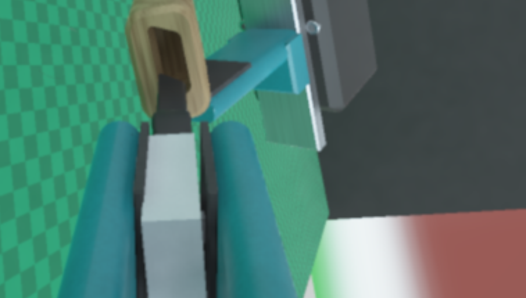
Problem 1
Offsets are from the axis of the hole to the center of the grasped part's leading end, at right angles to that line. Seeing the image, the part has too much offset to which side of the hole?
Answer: The right
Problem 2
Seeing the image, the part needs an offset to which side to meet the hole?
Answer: The left
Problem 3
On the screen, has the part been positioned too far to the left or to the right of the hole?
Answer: It has been positioned too far to the right.
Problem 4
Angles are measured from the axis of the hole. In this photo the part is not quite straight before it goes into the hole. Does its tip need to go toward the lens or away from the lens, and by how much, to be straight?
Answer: Away from the lens, 2.0°
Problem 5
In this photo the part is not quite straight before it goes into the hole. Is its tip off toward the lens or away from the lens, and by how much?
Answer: Toward the lens, 2.0°
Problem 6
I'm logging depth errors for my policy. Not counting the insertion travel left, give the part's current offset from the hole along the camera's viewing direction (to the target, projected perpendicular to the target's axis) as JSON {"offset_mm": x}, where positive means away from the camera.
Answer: {"offset_mm": 10.2}
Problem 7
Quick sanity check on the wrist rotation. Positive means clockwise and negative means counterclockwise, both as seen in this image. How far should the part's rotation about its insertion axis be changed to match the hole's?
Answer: -7.5°
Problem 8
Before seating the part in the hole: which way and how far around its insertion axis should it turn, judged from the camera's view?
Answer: counterclockwise 7.5°
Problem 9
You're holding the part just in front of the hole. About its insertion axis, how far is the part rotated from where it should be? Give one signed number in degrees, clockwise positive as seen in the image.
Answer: +7.5°
